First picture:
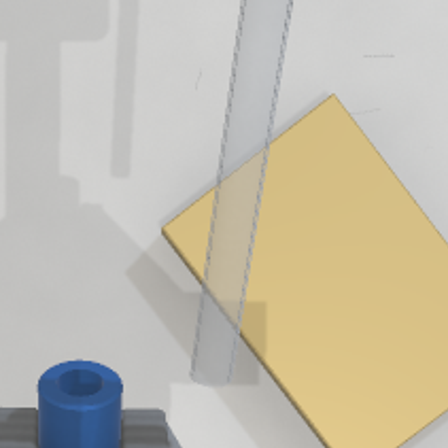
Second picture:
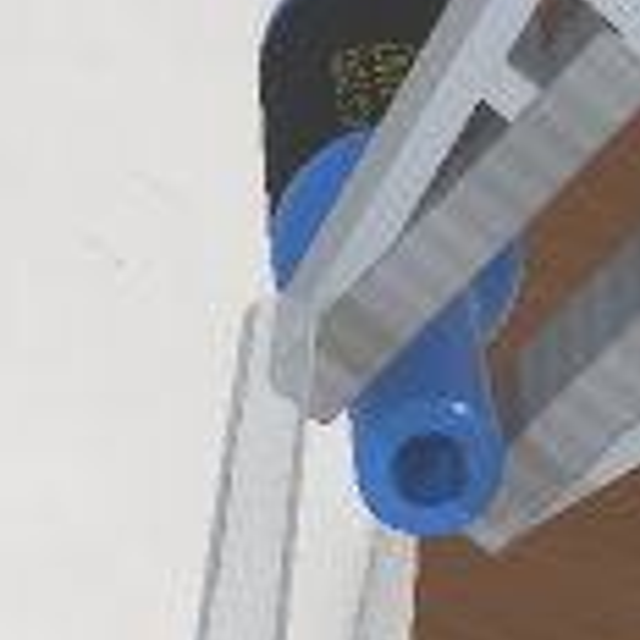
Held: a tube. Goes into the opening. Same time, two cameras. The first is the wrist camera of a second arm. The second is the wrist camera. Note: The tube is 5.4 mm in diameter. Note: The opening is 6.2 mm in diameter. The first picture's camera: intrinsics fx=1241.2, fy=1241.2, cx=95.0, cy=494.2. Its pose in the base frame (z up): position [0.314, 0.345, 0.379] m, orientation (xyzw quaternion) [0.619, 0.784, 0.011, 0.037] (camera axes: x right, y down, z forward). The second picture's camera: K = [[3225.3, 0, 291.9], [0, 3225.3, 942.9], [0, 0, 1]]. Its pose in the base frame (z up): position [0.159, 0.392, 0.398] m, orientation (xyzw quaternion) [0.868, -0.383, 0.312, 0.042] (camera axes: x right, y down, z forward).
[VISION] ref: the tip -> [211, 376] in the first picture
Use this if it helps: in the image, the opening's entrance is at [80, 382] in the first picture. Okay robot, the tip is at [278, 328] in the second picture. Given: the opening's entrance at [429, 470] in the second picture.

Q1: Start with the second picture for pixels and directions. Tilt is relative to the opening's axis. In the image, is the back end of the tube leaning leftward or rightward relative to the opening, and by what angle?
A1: Leftward, 4°
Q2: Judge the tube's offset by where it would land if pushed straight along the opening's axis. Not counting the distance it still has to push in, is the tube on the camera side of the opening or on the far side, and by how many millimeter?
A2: On the camera side, 14 mm.
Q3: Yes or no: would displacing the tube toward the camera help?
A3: No
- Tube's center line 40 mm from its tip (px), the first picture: [257, 64]
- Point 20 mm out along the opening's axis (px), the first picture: [81, 246]
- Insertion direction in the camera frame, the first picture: [-0.02, 0.76, 0.65]
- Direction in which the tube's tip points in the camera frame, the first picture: [-0.07, 0.79, 0.61]
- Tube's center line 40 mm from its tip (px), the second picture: [247, 583]
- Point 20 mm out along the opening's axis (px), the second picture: [448, 591]
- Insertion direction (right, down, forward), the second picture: [-0.03, -0.55, 0.84]
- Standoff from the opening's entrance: 0.003 m
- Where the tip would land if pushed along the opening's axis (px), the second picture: [277, 312]
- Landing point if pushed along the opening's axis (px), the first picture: [209, 395]
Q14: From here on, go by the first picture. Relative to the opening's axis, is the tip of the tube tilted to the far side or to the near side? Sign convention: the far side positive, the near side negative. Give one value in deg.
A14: -3
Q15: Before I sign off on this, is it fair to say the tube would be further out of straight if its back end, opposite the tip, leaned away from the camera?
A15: Yes
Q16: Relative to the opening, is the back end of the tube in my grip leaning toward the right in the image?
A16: Yes
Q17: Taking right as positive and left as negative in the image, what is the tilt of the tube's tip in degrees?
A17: -3°
